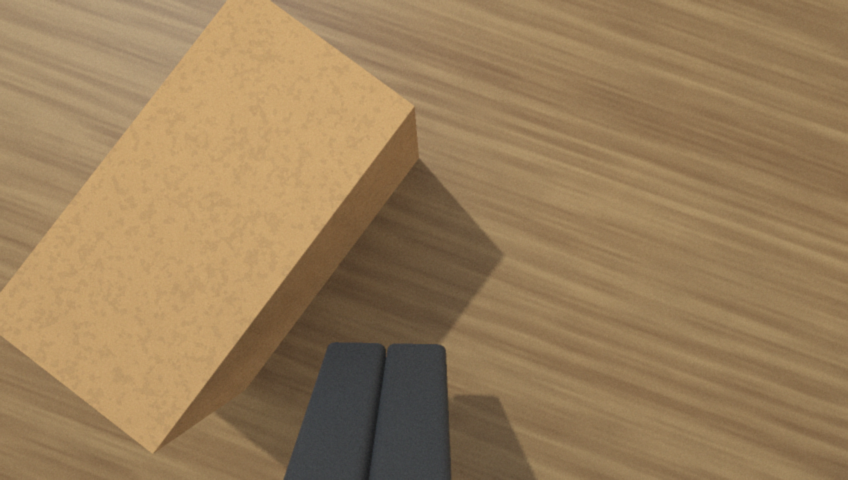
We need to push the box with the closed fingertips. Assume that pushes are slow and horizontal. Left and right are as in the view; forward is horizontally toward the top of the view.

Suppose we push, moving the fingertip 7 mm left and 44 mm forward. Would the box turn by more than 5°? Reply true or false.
true

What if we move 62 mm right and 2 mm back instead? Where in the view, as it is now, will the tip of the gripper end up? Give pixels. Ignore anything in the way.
(715, 386)

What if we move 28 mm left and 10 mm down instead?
(258, 364)

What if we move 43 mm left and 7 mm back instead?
(162, 413)
